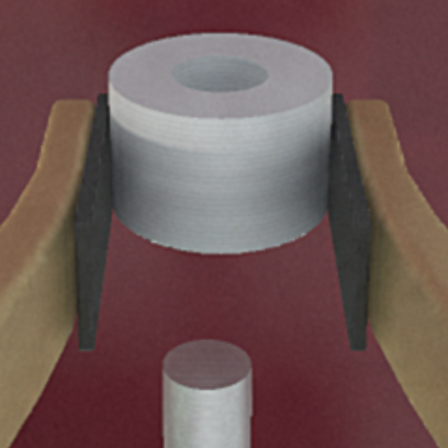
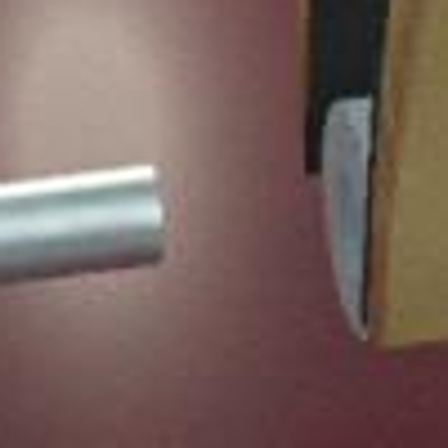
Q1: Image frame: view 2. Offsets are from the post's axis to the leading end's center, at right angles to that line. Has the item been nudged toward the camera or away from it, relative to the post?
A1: Away from it
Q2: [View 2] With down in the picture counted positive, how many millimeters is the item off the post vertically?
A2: 3.2 mm
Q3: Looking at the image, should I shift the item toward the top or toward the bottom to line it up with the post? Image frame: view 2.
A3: Shift it toward the top of the image.
